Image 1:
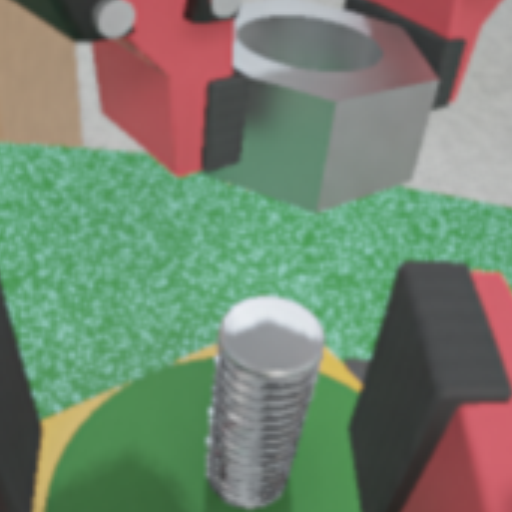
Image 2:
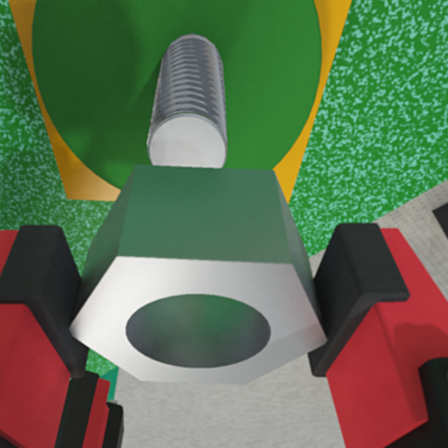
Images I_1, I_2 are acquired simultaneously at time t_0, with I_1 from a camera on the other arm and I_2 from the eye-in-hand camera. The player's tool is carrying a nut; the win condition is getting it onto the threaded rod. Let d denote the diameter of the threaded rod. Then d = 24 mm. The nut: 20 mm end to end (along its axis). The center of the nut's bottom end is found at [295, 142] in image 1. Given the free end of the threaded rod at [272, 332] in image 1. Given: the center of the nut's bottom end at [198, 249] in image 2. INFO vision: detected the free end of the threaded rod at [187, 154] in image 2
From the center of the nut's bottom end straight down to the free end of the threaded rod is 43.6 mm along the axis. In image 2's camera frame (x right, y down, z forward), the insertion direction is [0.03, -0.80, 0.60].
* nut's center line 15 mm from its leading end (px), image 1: [306, 69]
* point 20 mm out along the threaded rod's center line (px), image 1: [284, 263]
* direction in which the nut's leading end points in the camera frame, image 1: [-0.02, 0.62, 0.78]
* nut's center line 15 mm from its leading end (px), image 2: [197, 310]
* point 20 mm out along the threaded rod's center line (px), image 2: [184, 198]
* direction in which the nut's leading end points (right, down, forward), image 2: [0.03, -0.80, 0.60]
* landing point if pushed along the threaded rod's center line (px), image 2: [200, 134]
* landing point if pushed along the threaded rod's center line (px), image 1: [270, 309]
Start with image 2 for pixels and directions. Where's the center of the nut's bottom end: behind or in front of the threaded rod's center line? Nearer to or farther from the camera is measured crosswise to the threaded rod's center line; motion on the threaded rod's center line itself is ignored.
in front
